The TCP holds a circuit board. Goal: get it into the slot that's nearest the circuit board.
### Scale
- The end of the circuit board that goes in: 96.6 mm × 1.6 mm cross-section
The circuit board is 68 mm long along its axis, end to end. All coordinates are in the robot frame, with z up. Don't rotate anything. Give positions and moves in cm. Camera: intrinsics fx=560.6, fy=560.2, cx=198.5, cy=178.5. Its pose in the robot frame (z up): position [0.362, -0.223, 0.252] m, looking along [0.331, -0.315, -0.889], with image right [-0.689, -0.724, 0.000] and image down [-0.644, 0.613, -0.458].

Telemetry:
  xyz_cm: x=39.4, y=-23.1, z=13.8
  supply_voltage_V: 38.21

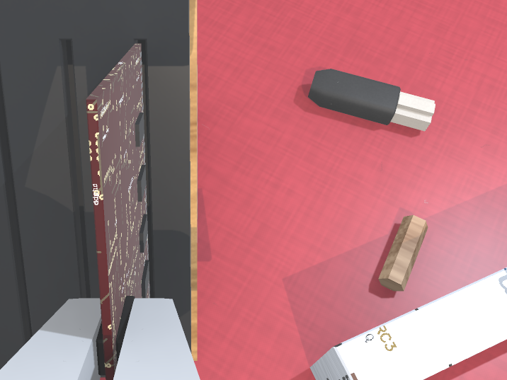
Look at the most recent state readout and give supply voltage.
38.21 V
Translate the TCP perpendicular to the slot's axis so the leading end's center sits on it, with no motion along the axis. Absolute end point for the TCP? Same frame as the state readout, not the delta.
x=39.4, y=-23.1, z=13.8
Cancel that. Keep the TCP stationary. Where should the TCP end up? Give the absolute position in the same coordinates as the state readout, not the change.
x=39.4, y=-23.1, z=13.8
